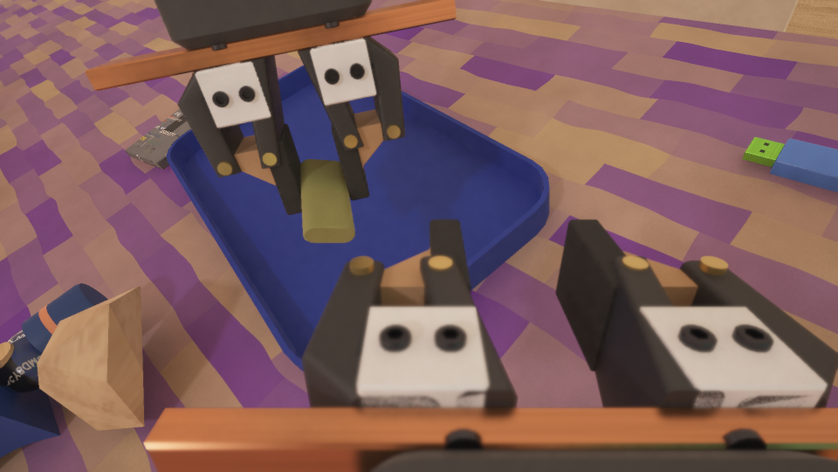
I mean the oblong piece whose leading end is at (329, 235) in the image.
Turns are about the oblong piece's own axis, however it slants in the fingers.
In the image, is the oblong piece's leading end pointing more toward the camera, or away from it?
toward

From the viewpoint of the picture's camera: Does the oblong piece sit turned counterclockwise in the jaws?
no

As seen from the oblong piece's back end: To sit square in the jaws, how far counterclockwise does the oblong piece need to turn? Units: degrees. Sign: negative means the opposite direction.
-20

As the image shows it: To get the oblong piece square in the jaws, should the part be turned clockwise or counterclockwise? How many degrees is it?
counterclockwise, 20°

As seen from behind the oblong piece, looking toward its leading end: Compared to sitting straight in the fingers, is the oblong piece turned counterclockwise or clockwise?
counterclockwise
